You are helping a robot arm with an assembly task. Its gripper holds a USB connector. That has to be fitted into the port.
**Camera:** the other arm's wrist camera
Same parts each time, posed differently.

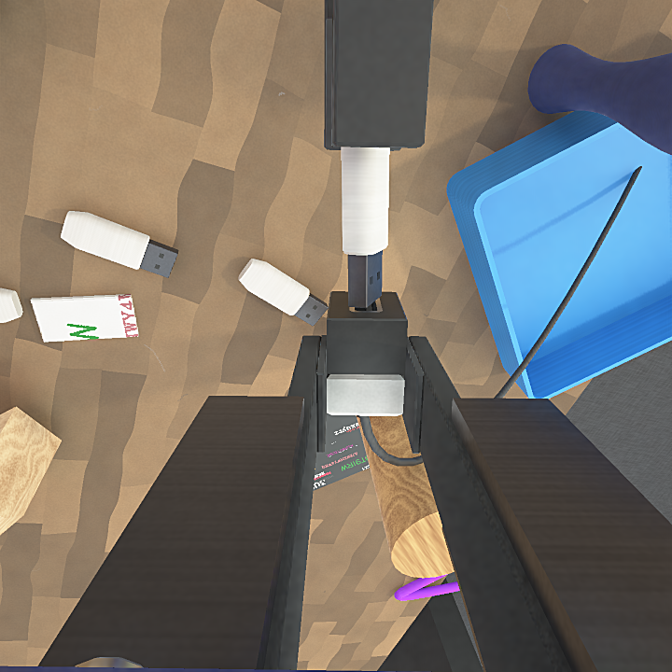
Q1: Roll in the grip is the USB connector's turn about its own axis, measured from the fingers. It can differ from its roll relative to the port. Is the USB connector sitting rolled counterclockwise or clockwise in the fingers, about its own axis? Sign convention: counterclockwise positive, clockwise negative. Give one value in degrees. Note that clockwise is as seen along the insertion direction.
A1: -27.2
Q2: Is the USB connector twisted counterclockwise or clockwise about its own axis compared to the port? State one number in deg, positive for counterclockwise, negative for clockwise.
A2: -20.4
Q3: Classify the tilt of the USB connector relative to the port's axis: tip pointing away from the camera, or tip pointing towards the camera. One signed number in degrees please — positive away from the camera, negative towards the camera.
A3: 0.0
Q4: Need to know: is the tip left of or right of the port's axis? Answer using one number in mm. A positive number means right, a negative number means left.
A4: 0
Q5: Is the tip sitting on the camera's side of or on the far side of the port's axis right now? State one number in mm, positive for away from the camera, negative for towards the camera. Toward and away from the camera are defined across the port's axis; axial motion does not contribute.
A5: -2
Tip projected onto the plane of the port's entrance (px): [365, 305]

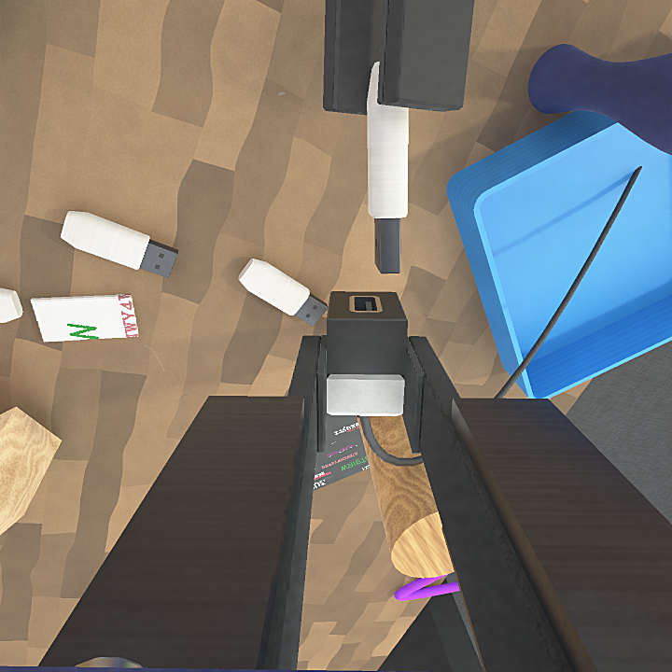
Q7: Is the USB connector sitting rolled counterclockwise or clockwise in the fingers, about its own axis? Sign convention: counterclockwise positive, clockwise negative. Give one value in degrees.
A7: -31.6
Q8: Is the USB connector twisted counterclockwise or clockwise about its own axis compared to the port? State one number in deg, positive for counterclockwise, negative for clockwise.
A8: 2.9
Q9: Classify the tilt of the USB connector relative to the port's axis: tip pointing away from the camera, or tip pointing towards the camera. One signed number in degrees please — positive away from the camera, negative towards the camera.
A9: -0.3
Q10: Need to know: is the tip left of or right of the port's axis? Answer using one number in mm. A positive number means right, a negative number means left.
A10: 5
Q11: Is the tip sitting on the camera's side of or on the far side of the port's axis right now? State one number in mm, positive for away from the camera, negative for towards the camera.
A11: -1
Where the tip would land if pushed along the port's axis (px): [385, 305]

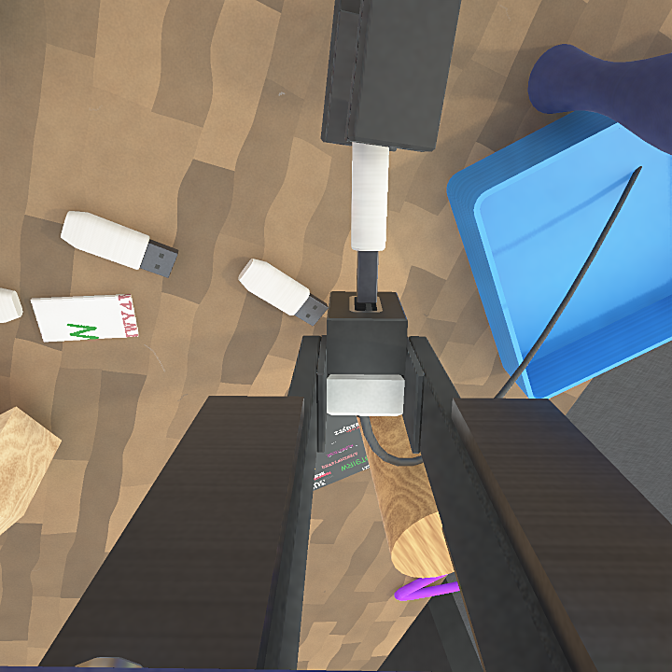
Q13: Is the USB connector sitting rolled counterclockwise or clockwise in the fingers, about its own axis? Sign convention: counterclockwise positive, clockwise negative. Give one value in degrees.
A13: -16.6
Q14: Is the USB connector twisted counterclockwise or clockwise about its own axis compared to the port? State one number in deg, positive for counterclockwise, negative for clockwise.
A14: 0.0
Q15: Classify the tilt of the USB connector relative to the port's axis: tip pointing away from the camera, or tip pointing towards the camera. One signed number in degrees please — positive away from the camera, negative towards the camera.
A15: -0.1
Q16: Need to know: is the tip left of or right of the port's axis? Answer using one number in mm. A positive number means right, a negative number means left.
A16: 0
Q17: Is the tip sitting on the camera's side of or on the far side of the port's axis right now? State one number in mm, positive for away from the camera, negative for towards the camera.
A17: 0
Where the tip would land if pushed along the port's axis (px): [365, 303]

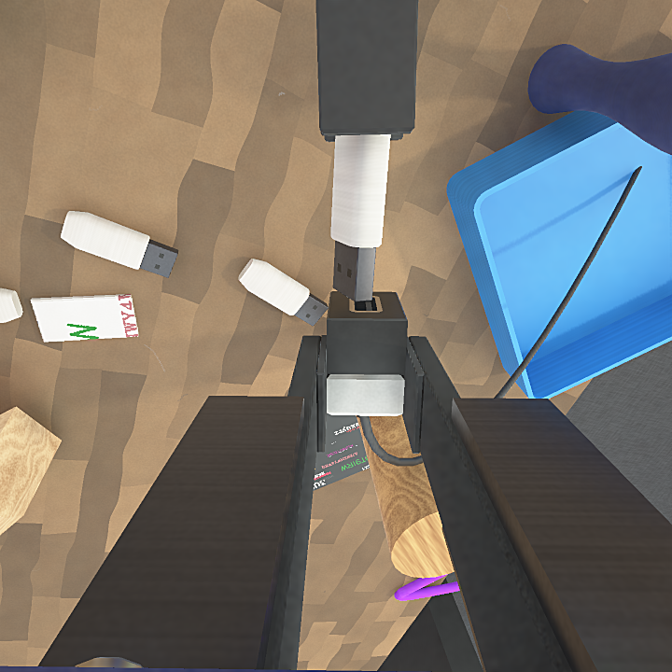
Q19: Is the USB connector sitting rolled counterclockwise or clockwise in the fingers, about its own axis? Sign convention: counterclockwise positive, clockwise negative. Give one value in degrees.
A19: 25.3
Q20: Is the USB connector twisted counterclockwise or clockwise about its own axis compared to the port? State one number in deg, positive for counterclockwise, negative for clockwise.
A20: 25.3
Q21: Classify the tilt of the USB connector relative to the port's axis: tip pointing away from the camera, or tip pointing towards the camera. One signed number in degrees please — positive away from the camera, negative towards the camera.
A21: 1.2
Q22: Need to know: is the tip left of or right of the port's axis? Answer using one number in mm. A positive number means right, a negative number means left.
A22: -3
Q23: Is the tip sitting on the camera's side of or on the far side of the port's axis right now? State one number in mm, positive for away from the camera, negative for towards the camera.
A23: -4
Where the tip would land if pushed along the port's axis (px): [351, 308]

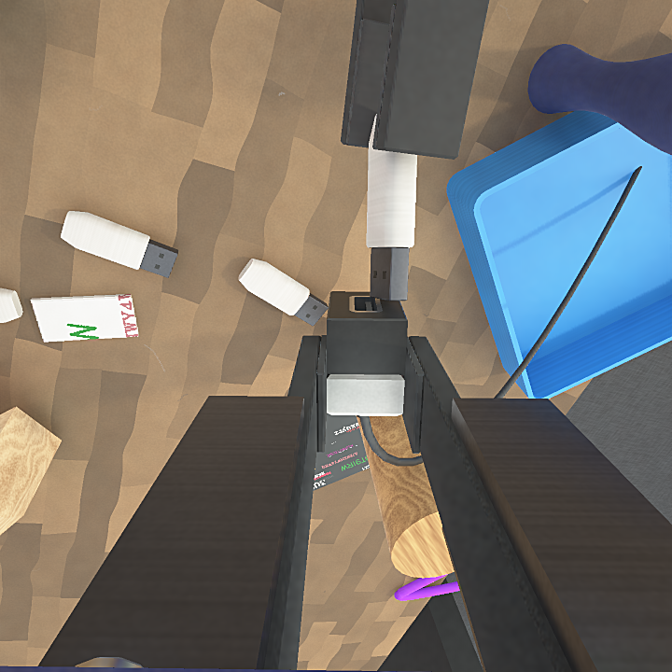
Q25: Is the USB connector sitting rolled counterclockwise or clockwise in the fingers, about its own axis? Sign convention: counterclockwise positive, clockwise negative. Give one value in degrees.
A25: -0.4
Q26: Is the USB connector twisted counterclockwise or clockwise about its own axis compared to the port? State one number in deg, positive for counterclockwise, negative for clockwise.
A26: 19.8
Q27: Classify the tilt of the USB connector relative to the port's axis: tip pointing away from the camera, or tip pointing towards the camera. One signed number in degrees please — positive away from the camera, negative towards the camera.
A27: -10.2
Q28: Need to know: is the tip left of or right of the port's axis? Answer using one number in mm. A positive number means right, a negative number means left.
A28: 5
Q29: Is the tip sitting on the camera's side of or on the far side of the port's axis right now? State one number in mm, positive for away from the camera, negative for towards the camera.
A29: 0
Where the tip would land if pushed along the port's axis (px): [387, 304]

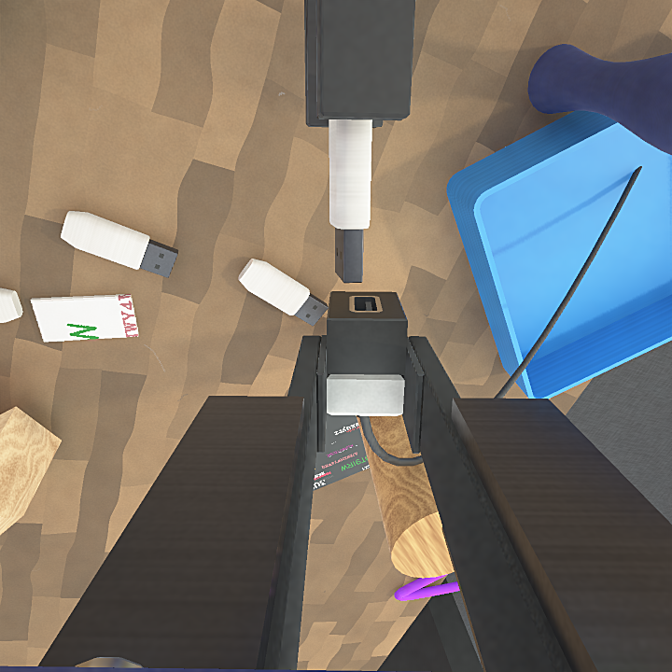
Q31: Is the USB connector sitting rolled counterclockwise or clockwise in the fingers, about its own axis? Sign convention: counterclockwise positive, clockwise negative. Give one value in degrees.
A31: 0.0
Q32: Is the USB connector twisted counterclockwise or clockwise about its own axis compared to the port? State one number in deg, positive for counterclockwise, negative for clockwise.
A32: 10.6
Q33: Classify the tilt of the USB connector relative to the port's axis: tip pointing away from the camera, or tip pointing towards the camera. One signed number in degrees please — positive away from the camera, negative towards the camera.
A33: 0.1
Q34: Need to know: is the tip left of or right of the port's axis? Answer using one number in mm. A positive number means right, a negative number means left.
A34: -4
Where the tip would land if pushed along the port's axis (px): [347, 303]

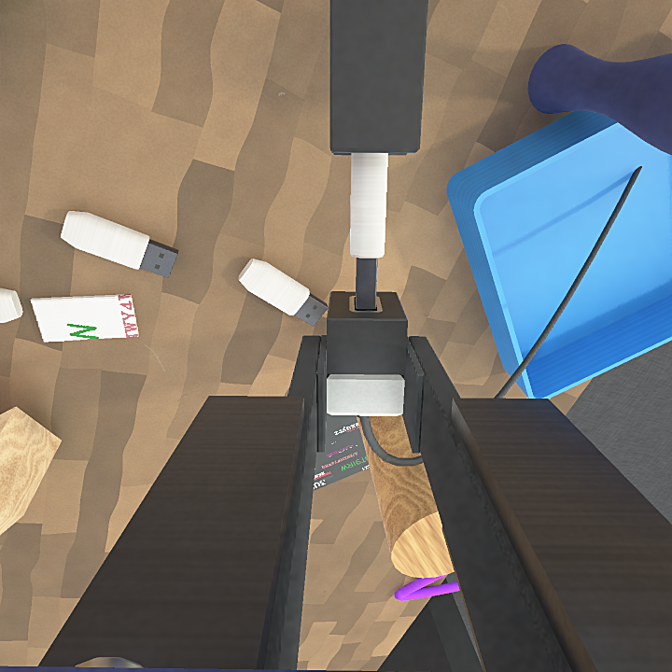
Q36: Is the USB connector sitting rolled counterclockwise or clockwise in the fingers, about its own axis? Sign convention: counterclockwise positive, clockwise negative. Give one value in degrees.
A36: 0.0
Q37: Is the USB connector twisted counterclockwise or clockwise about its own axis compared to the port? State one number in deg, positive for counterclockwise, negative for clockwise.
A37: 0.0
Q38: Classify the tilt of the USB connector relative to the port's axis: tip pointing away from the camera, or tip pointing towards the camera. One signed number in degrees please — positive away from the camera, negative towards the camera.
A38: 0.0
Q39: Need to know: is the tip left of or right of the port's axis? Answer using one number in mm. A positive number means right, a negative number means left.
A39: 0
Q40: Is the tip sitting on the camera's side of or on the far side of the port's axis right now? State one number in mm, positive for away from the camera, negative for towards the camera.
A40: 0
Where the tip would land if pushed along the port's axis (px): [365, 303]

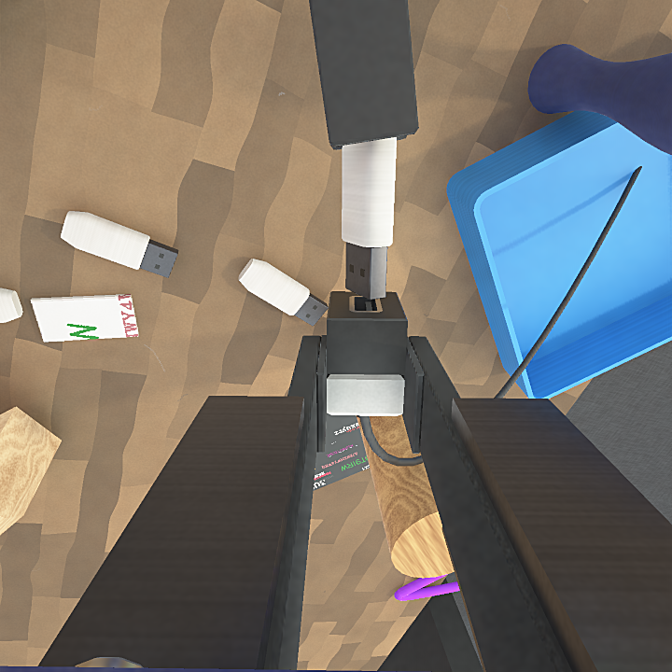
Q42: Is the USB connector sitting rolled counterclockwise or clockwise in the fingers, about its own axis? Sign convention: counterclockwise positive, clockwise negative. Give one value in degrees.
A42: 27.6
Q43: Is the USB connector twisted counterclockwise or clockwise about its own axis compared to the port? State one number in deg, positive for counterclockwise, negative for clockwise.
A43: 27.6
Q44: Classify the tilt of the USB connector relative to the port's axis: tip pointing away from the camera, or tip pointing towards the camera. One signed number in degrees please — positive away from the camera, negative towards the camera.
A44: 0.5
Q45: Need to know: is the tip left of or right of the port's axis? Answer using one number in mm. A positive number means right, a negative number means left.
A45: 0
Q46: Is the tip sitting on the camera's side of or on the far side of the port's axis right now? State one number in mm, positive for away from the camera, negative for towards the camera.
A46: 0
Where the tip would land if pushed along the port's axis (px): [364, 303]
